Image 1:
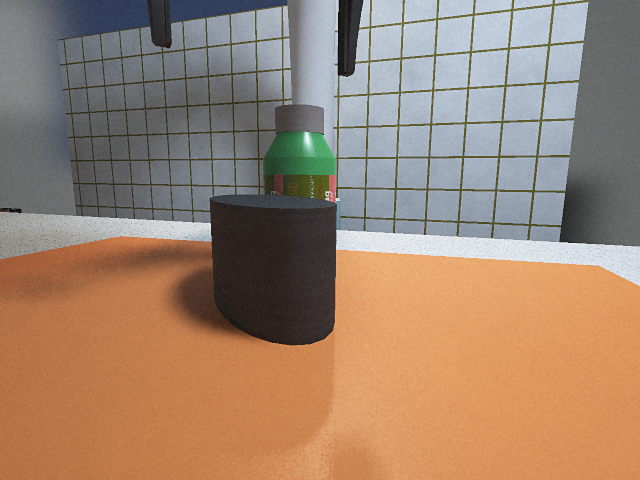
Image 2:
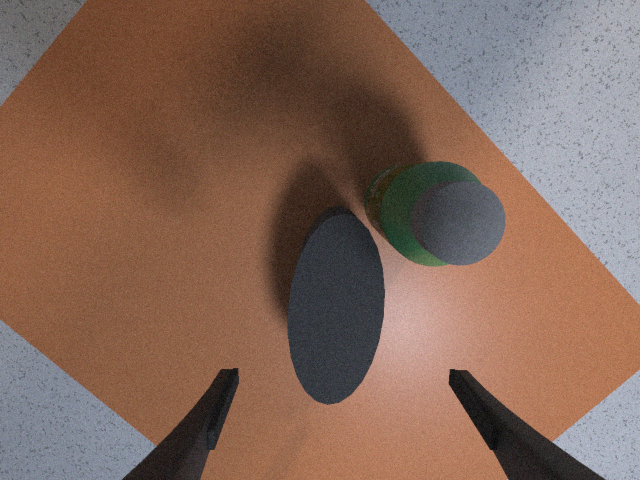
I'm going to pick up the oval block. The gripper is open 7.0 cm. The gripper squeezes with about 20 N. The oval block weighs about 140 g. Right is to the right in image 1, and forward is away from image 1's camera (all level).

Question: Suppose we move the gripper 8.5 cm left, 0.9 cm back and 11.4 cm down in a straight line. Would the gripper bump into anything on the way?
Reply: Yes.
